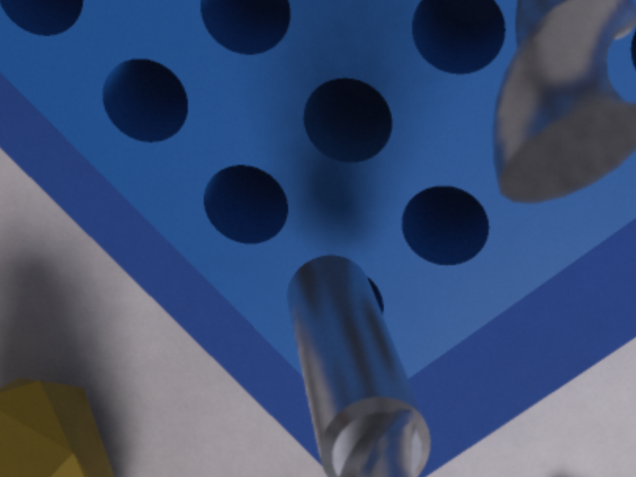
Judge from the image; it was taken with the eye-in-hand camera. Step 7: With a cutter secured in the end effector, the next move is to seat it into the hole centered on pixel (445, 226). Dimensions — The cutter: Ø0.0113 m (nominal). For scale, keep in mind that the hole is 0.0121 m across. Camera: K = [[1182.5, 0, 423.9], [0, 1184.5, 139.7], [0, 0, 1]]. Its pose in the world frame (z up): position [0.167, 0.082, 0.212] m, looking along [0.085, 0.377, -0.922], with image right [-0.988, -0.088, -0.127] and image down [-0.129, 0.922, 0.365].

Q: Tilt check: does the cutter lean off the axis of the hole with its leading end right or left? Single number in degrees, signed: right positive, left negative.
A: -15
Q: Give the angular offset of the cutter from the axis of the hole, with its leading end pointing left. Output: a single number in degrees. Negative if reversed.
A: 15
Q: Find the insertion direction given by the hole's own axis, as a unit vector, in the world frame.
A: [0.00, 0.00, -1.00]
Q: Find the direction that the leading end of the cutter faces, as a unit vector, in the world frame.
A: [0.30, 0.15, -0.94]
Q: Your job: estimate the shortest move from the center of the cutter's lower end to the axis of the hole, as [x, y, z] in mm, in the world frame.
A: [-14.4, -8.4, 0.0]
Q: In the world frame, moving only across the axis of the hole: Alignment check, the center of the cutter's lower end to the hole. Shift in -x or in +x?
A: -x
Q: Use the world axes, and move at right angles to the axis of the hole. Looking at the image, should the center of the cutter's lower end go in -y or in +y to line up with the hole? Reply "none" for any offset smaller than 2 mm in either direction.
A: -y
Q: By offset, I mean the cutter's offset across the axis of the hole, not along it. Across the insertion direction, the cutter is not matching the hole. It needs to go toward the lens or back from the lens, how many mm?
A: Toward the lens, 11 mm.
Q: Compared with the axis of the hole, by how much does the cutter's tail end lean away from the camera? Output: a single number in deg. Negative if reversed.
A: -12
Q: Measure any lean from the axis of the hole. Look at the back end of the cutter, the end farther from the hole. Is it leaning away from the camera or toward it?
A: Toward it
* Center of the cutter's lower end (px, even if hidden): [327, 291]
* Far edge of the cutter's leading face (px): [319, 322]
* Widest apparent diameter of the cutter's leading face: 67 px
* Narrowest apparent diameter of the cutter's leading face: 61 px
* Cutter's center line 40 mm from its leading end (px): [371, 434]
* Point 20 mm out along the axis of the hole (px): [426, 297]
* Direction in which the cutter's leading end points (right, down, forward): [-0.19, -0.25, 0.95]
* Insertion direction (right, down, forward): [0.13, -0.37, 0.92]
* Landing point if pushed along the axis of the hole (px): [338, 265]
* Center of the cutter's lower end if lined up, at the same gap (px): [438, 251]
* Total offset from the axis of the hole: 17 mm
